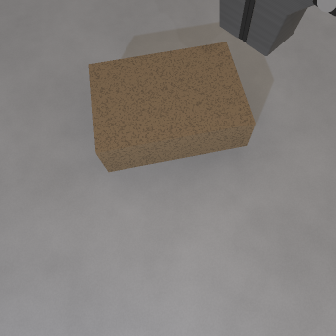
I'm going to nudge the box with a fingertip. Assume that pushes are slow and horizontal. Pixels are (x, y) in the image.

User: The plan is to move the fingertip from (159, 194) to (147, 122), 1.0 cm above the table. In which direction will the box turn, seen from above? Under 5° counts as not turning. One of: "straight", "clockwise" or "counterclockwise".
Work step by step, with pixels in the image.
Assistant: In the image, it goes mostly up.
The center of mass is at (168, 105). Projected to the push's height, it's at (169, 109).
The push's line passes left of the center of mass.
Pushing up, left of the center of mass, turns it clockwise.
Answer: clockwise
